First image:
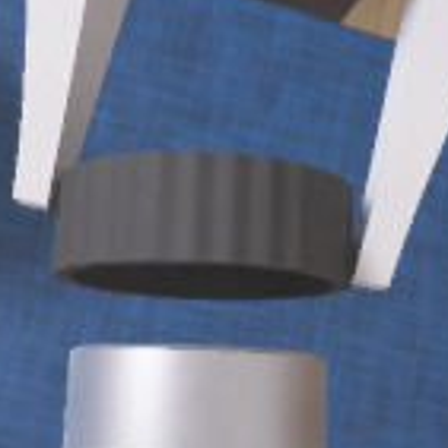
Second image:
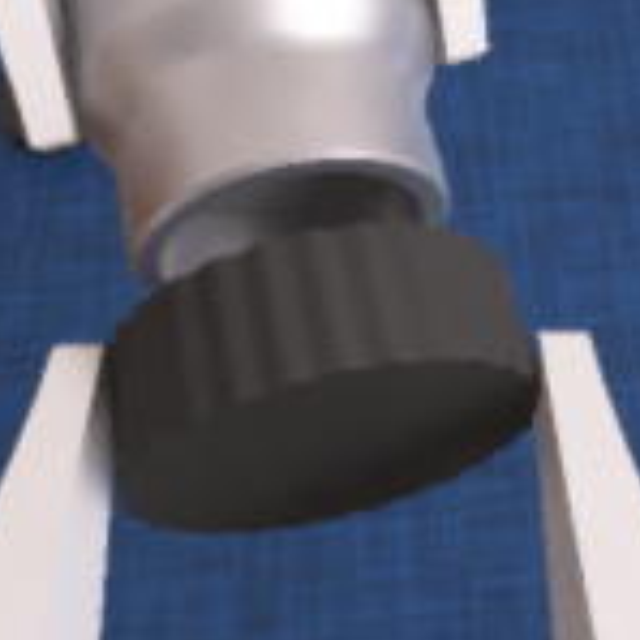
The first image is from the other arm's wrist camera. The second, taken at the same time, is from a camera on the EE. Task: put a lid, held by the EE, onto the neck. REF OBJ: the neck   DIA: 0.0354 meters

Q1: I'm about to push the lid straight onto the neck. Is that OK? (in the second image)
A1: Yes. It's lined up and straight, so slide it straight on.
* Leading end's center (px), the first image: [203, 283]
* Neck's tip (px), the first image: [198, 353]
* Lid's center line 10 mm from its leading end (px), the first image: [205, 214]
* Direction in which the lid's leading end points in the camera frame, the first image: [-0.03, 0.98, -0.19]
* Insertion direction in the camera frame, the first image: [-0.03, 0.98, -0.19]
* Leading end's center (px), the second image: [310, 326]
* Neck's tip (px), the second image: [294, 244]
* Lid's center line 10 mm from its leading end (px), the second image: [330, 418]
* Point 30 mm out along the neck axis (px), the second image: [355, 522]
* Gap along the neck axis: 9.8 mm
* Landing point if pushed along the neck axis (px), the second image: [292, 242]
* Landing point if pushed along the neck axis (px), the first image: [200, 353]
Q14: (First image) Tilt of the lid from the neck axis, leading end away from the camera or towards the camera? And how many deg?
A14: 0°
